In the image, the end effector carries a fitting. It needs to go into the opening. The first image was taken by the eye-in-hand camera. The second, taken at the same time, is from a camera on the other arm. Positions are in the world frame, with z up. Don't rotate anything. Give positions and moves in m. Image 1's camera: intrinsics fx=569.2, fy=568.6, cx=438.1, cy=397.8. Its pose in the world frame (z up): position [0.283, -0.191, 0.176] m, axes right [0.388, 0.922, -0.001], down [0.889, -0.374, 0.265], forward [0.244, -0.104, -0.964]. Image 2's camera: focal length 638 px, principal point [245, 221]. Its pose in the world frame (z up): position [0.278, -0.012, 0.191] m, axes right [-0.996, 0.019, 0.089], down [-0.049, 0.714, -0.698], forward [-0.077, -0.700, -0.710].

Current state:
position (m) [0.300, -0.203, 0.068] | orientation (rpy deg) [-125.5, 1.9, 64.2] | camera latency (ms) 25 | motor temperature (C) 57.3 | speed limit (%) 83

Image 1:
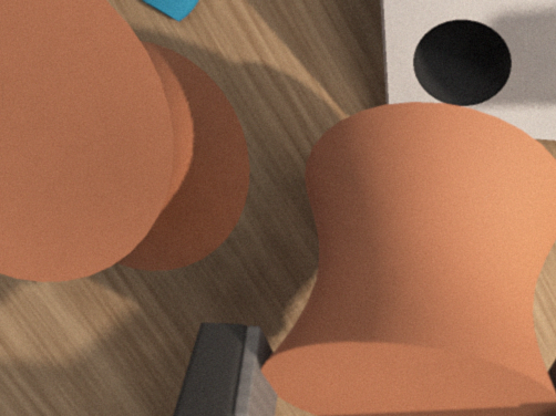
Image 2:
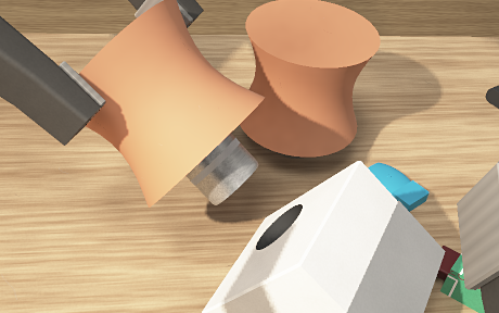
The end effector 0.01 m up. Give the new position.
[0.300, -0.203, 0.078]
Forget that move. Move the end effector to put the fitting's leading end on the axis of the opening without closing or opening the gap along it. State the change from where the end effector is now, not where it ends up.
[0.000, 0.003, 0.003]
